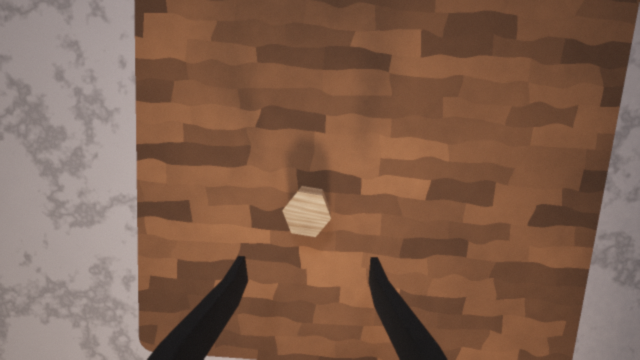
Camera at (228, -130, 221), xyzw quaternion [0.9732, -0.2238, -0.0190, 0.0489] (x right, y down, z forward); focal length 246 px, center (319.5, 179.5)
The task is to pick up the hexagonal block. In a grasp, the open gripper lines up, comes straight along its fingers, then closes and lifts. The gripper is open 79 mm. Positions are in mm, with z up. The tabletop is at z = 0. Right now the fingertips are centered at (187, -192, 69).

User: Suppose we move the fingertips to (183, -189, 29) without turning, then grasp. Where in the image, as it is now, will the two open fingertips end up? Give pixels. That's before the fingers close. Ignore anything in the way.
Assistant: (256, 244) and (353, 245)

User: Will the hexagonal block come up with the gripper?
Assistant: No.
